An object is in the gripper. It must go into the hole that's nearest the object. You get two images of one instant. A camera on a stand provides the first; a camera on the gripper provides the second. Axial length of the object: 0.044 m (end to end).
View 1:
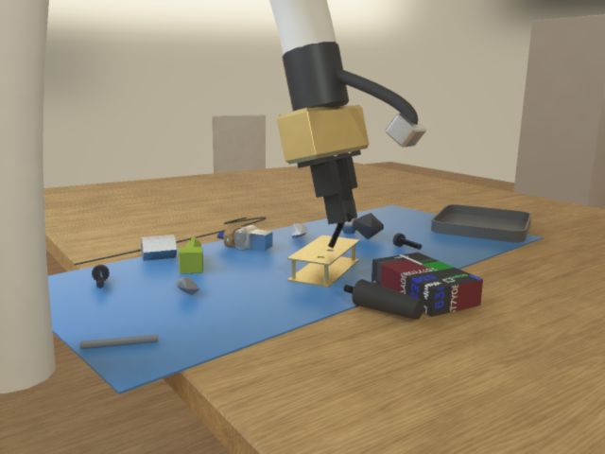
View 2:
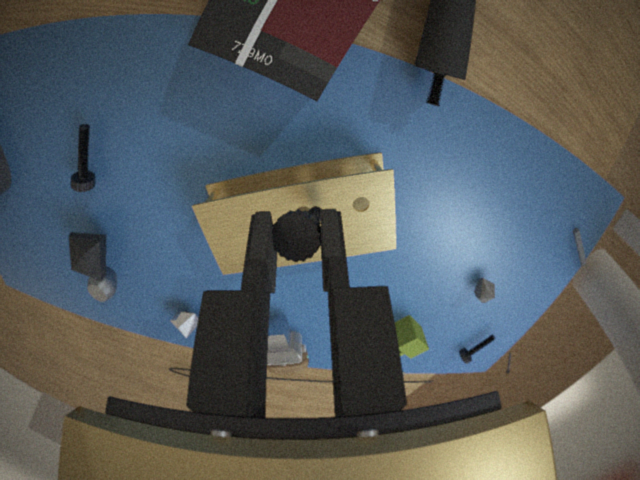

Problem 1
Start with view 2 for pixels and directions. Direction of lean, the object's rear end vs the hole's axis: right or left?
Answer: Left
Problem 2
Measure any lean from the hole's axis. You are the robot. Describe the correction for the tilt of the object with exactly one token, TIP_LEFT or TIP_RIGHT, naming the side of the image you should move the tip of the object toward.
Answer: TIP_LEFT
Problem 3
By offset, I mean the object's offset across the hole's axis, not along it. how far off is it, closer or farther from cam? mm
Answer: closer, 4.0 mm
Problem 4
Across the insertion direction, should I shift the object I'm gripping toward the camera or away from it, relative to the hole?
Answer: I should shift it away from the camera.
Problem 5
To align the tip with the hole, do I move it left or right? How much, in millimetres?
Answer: Left, 6.7 mm
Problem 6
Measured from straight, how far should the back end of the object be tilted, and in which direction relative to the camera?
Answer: 18.4°, away from the camera
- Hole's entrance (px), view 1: [330, 250]
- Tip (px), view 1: [330, 246]
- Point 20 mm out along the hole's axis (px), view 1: [330, 234]
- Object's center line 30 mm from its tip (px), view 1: [340, 224]
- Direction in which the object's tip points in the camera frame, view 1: [-0.38, 0.89, 0.23]
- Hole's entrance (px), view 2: [303, 213]
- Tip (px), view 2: [316, 213]
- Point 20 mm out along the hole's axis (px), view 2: [303, 235]
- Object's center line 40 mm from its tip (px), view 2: [297, 235]
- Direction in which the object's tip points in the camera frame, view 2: [0.17, -0.29, 0.94]
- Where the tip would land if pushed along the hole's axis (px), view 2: [316, 207]
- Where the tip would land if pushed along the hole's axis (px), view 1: [330, 252]
